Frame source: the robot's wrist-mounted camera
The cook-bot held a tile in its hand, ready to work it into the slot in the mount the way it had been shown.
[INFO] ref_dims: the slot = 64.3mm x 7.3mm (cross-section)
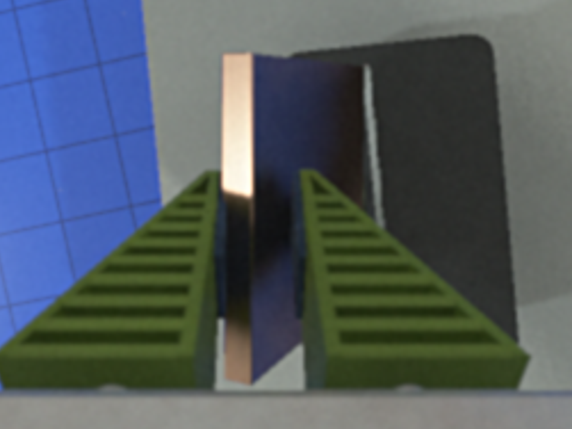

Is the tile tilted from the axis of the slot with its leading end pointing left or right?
right

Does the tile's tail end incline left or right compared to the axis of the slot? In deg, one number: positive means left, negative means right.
24.4

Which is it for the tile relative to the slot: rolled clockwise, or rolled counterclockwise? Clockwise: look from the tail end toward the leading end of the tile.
clockwise

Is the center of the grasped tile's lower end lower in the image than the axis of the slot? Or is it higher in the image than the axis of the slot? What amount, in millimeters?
higher, 1 mm

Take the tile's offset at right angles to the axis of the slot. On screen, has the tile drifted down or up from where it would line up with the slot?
Up

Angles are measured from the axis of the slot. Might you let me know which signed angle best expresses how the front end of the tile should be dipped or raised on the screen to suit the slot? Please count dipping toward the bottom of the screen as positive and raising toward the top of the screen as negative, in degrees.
+4.6°

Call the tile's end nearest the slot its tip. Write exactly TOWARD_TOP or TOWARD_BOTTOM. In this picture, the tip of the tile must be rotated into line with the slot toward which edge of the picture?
TOWARD_BOTTOM

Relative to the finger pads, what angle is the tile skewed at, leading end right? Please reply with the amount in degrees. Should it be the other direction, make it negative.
27.7

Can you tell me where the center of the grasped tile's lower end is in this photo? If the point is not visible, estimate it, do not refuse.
(352, 181)

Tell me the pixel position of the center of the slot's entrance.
(360, 184)

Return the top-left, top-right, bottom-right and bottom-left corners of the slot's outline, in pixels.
(337, 74), (363, 72), (383, 292), (358, 294)

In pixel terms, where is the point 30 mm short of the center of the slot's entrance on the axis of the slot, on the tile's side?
(373, 190)

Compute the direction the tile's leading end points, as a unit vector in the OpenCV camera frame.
[0.46, -0.11, 0.88]

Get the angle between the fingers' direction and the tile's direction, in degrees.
39.2°

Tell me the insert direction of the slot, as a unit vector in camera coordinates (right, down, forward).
[0.06, -0.03, 1.00]

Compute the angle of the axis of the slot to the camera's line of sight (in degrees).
6.5°

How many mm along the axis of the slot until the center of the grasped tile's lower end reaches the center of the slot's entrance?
Can't tell exactly when looking along the axis: roughly 5 to 24 mm. A look from the side would help.

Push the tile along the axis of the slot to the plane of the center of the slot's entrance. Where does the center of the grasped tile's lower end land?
(350, 179)

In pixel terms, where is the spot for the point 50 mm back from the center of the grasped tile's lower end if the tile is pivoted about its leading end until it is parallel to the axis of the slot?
(374, 193)

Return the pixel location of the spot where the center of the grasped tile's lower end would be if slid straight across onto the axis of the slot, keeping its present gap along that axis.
(363, 185)

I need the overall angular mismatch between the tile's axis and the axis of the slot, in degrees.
24.9°
